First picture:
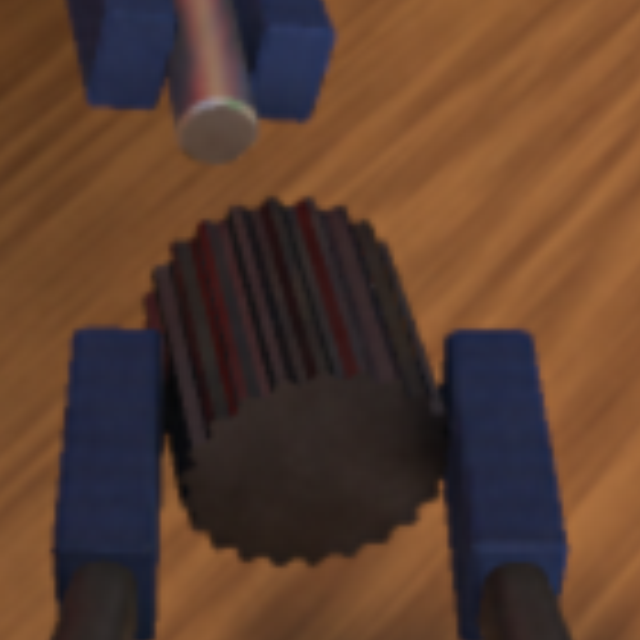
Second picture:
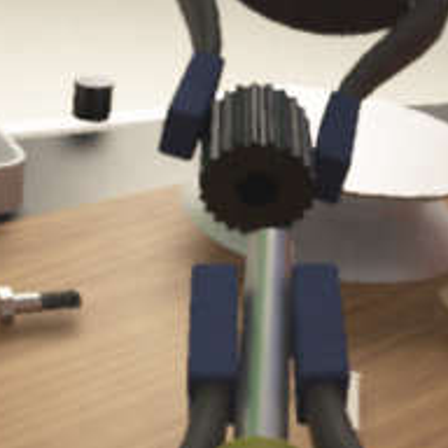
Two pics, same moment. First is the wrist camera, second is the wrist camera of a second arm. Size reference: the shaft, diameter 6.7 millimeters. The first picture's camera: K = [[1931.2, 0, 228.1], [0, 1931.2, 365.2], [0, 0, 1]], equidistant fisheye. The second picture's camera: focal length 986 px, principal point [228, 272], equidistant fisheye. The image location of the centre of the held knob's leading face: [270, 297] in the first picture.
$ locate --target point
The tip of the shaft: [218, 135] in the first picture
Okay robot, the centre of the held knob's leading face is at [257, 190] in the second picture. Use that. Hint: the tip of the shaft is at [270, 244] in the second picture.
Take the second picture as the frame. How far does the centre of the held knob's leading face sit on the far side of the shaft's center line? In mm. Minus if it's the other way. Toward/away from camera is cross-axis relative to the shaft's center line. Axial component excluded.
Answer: +2

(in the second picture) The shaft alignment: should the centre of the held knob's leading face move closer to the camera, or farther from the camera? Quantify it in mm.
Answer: closer, 2 mm

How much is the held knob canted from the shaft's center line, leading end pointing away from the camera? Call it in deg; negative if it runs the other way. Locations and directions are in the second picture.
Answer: +1

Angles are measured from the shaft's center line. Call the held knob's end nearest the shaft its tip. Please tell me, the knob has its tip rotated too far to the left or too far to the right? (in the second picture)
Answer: Too far to the right.

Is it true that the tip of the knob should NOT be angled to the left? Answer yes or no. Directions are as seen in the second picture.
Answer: no
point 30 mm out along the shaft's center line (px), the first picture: [267, 401]
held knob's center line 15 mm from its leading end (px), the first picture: [309, 441]
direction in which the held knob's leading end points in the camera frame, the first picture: [-0.17, -0.69, 0.71]
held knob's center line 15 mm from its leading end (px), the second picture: [256, 138]
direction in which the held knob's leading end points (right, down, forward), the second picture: [-0.01, 0.67, -0.75]
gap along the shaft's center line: 16 mm
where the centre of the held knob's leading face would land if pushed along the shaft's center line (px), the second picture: [252, 255]
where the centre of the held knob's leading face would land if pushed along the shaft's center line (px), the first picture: [243, 161]

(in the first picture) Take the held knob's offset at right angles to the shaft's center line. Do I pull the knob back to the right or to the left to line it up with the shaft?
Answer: left
